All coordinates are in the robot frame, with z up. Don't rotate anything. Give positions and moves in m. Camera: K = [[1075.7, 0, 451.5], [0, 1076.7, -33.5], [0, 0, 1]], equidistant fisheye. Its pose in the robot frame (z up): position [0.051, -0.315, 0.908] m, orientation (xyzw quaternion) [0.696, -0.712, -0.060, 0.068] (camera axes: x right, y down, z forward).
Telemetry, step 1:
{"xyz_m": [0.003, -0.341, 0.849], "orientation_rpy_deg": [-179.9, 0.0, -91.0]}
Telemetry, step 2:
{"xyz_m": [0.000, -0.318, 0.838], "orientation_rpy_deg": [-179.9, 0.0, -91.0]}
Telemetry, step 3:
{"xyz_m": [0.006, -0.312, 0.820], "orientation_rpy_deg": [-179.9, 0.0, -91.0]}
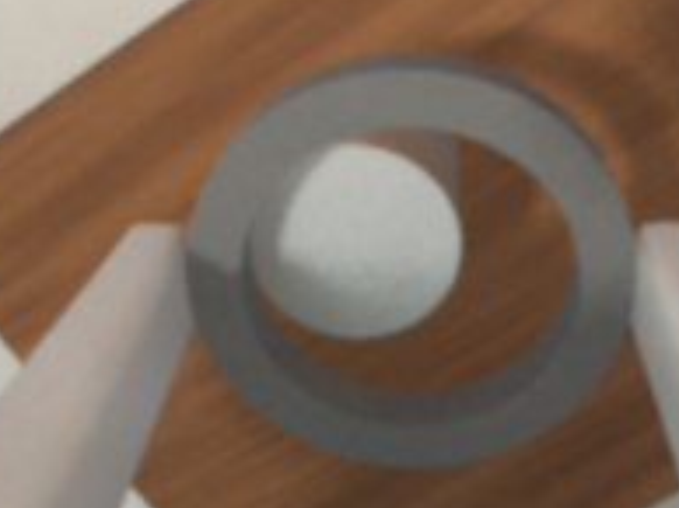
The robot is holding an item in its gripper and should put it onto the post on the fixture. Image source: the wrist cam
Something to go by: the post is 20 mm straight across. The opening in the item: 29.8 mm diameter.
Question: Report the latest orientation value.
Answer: [-179.9, 0.0, -91.0]
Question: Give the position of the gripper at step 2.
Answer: [0.000, -0.318, 0.838]
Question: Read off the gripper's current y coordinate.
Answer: -0.312 m
